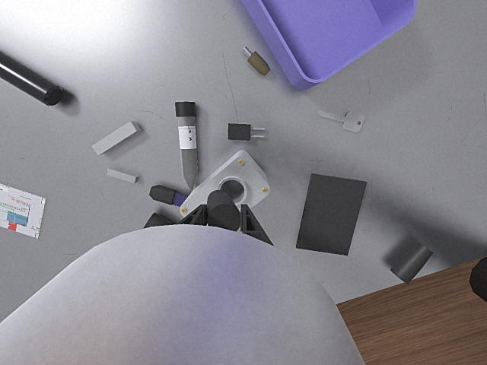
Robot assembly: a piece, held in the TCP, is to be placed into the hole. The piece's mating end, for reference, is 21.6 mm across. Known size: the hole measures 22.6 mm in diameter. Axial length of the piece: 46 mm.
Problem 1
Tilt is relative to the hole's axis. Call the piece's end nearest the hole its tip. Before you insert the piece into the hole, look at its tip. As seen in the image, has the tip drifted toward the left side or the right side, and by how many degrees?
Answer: The left side, 12 degrees
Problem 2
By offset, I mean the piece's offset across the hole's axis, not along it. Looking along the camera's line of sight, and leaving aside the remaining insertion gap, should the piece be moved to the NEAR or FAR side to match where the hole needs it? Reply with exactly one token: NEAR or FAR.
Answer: NEAR
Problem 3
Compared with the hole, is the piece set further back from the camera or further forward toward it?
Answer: Further back
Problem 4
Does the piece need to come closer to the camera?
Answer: Yes.
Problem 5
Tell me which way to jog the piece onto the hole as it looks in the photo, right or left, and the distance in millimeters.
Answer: Right, 10 millimeters
